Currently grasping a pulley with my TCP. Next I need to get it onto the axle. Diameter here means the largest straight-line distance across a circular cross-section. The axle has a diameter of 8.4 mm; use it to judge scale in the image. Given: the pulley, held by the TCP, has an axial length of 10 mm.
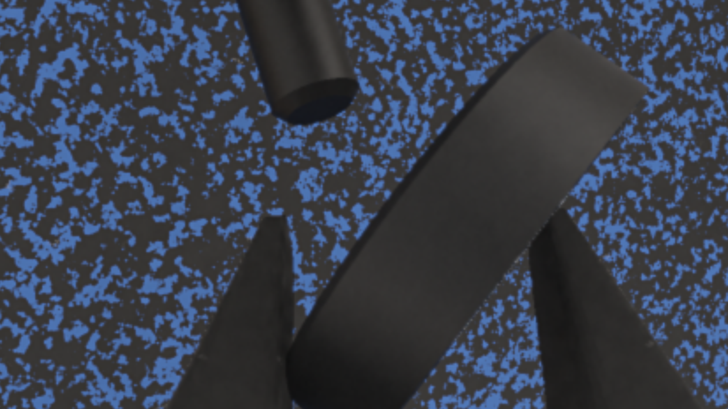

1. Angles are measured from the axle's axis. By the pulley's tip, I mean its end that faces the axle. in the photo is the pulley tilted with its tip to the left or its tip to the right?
left
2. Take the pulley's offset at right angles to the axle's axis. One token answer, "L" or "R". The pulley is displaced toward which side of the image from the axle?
R
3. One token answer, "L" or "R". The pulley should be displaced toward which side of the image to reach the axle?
L
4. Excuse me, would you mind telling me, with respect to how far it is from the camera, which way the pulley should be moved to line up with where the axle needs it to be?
Nearer the camera
